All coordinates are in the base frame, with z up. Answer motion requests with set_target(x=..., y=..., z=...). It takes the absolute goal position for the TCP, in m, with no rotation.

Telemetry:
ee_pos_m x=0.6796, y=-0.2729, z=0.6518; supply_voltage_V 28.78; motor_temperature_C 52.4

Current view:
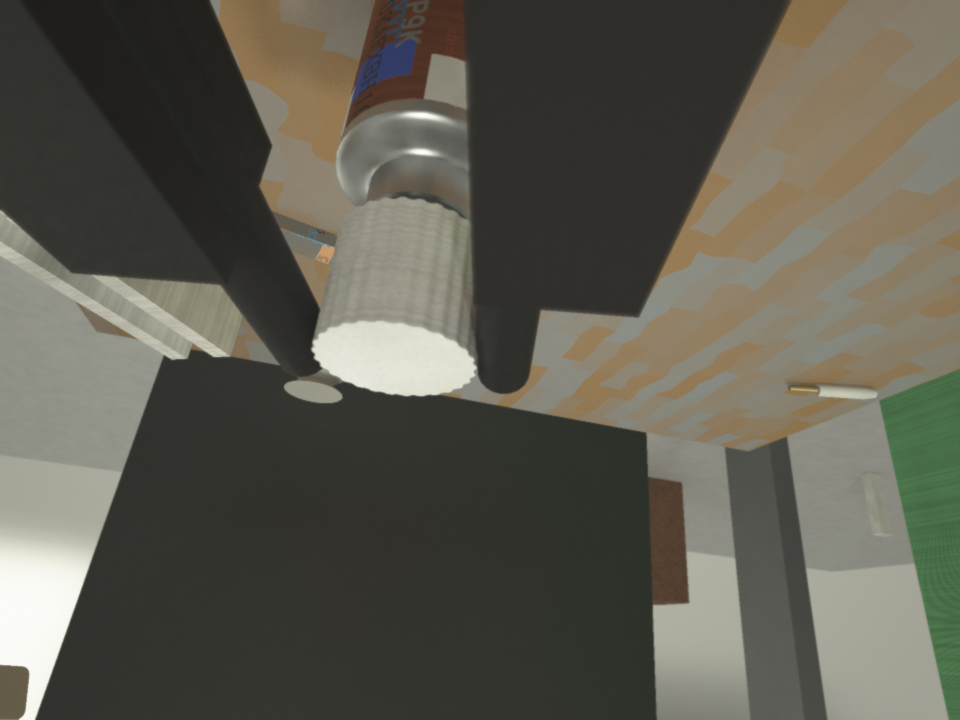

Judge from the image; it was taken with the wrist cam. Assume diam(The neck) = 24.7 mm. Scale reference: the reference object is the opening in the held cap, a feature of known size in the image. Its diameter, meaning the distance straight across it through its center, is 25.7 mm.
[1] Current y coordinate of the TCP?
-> -0.2729
